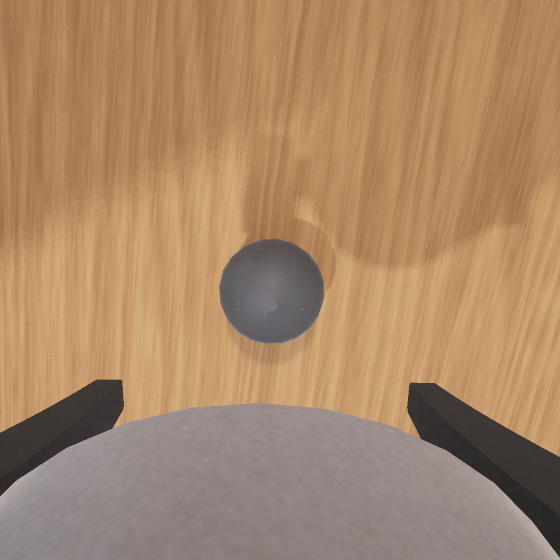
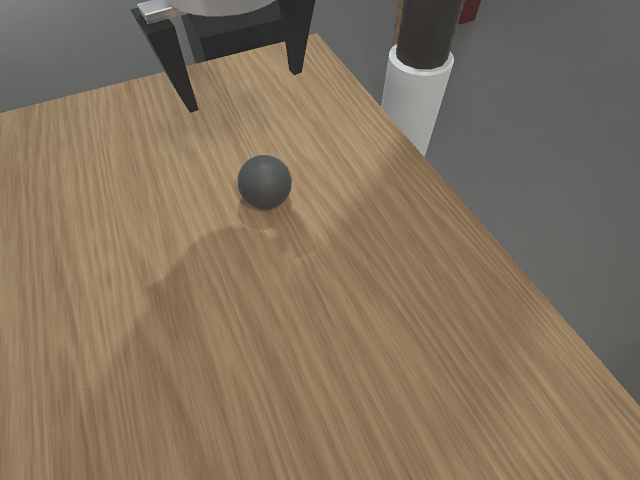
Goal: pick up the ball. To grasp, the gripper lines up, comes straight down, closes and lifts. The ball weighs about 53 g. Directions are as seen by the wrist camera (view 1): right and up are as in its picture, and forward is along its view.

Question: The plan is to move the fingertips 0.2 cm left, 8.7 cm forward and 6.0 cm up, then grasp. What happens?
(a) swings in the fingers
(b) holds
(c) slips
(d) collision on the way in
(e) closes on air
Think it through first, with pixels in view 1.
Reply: Open fingertips: [184, 225] and [352, 228]
Their height above the table: 3.4 cm
Way in: clear.
Between the pads: nothing. They close 0.3 cm to the side of it.
Answer: e
